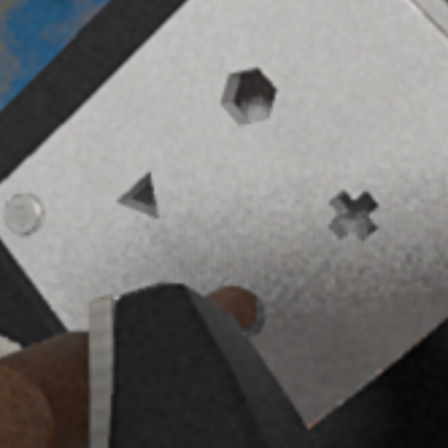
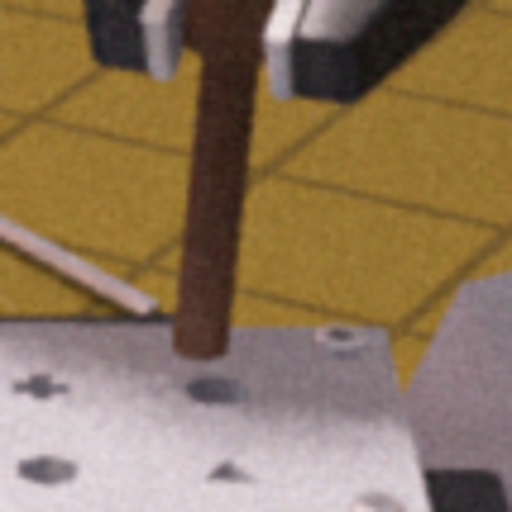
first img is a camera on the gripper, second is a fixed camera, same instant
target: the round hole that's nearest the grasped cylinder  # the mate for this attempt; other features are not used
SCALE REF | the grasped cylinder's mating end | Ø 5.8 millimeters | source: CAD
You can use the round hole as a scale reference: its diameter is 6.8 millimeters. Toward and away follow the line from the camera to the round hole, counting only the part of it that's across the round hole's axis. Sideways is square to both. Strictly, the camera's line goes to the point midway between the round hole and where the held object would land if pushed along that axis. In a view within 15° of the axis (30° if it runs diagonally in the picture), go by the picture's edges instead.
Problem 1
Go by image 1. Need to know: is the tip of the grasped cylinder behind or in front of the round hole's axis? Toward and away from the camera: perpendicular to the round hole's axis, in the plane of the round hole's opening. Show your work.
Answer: Image 1: leading end at [232, 310], round hole at [237, 315]
Image 2: leading end at [199, 348], round hole at [216, 390]
Let g be the gap along the axis, d the offset away from image 1's camera, and s the offset downward in image 1
s ≈ -0.8 mm
In image 1 it looks 0.2 mm out along the axis: 0.4 g + 0.92 d + 0.01 s = 0.2
In image 2 it looks 4.3 mm out along the axis: 0.89 g - 0.04 d + 0.45 s = 4.3
Solving: g = 5.1 mm, d = -2.0 mm
Final answer: In front
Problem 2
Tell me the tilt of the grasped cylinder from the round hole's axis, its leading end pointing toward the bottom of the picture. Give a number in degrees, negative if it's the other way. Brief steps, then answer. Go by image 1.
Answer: Leading end at [232, 310]
30 mm back along its center line: [106, 374]
If it were straight, that would be at [107, 371]
The difference has a component of 2.1 px toward the bottom of the picture
At about 10.83 px/mm, that's 2.1 / 10.83 = 0.2 mm
Its back end leans asin(0.2 / 30) = 0° that way
Final answer: 0
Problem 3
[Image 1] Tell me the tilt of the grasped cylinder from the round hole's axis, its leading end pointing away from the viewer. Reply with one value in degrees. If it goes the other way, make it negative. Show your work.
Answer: Leading end at [232, 310]
30 mm back along its center line: [106, 374]
If it were straight, that would be at [107, 371]
The difference has a component of 2.9 px away from the viewer
At about 9.85 px/mm, that's 2.9 / 9.85 = 0.3 mm
Its back end leans asin(0.3 / 30) = 1° that way, so its leading end points toward the viewer
Final answer: -1
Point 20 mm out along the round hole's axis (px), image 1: [165, 353]
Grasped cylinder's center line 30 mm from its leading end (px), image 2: [228, 78]
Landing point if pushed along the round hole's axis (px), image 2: [195, 392]
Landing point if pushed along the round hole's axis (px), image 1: [248, 301]
